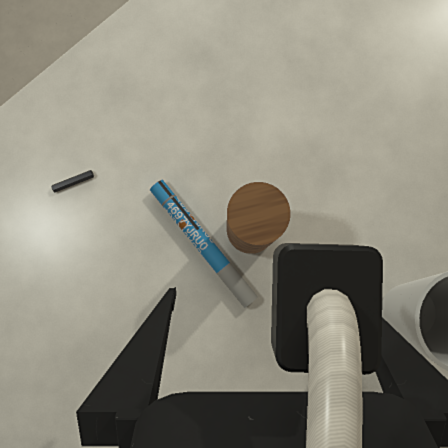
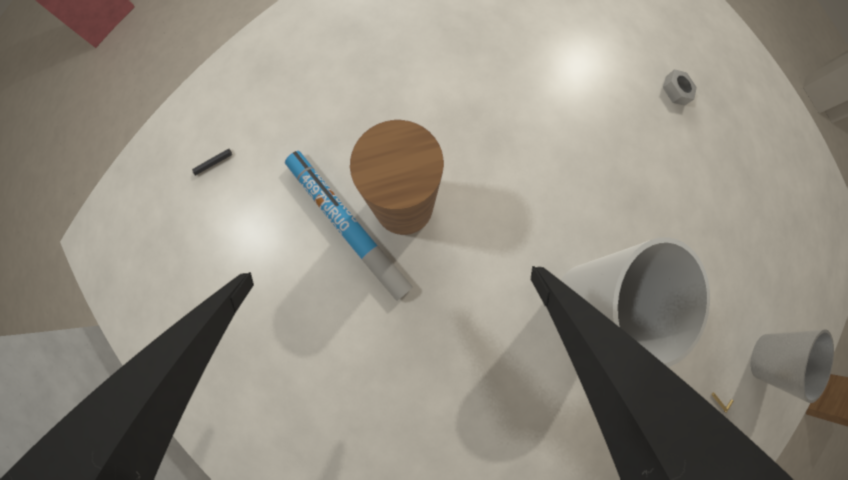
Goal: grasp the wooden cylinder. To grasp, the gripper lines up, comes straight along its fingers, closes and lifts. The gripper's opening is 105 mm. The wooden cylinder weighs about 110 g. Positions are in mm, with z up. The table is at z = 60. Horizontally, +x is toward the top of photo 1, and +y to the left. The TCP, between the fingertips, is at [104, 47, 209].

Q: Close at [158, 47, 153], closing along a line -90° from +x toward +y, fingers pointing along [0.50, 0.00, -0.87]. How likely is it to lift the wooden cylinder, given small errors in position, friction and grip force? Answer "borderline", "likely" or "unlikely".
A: likely
